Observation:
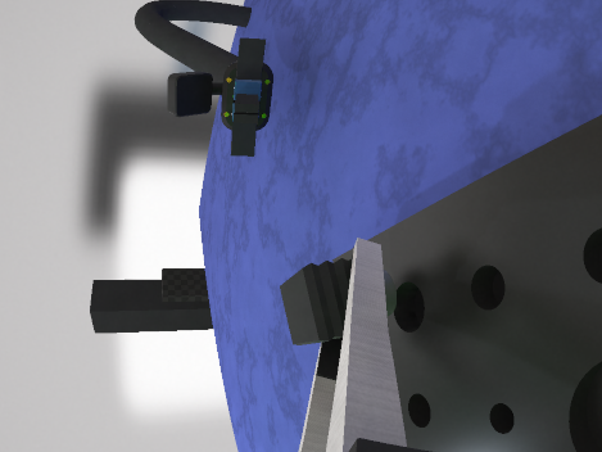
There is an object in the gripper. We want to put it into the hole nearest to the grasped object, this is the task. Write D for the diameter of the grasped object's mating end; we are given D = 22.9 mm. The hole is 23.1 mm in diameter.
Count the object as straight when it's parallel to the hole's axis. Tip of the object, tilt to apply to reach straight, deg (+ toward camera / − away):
-4°
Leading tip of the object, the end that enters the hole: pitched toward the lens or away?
Toward the lens
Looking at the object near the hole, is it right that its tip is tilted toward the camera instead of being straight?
Yes
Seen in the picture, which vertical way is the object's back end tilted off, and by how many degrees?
Down, 9°
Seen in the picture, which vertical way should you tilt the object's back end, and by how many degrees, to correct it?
Up, 9°
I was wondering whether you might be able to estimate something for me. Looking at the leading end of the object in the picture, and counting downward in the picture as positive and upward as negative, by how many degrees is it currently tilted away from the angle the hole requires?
-9°
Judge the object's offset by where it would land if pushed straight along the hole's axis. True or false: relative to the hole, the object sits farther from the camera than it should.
True
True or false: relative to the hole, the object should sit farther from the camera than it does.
False
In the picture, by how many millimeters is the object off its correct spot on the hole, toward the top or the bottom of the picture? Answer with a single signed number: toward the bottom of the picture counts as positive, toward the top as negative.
-7 mm
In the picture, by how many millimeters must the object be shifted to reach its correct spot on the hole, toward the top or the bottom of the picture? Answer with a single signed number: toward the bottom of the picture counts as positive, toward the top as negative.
+7 mm
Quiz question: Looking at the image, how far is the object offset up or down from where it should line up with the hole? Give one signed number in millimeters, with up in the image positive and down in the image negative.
+7 mm
